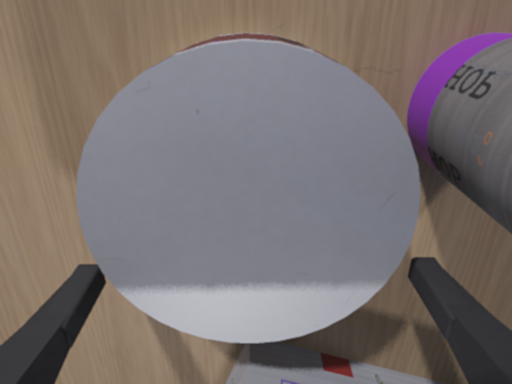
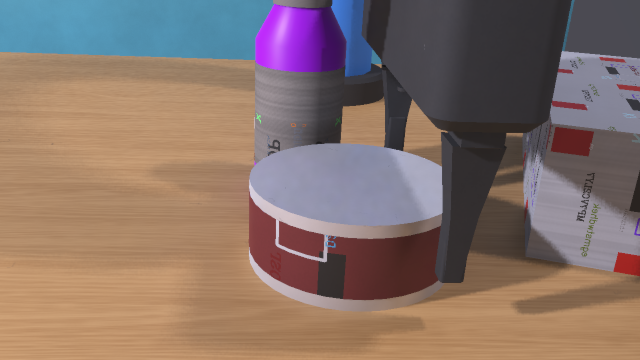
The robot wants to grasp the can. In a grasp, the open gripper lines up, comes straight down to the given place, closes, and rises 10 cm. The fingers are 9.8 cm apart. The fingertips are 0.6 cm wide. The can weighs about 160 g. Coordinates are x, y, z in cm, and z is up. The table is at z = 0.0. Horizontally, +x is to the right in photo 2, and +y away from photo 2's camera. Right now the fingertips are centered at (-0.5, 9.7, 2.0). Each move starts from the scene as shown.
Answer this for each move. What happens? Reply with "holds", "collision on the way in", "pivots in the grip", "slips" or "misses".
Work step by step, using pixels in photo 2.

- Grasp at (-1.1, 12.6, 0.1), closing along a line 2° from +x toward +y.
Open fingertips: (288, 217) and (492, 223)
Their height above the table: 0.1 cm
Way in: a finger hits the can at (288, 151).
Answer: collision on the way in

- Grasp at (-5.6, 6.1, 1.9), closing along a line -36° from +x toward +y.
Open fingertips: (197, 211) and (408, 299)
Their height above the table: 1.9 cm
Way in: clear.
The fingers overlap it by 1.6 cm from their tips.
They meet a corner or a slope.
That's too steep for friction to hold.
Answer: slips

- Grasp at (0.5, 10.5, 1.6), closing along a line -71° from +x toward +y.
Open fingertips: (387, 171) and (500, 269)
Their height above the table: 1.6 cm
Way in: clear.
The fingers overlap it by 1.9 cm from their tips.
They meet a corner or a slope.
That's too steep for friction to hold.
Answer: slips
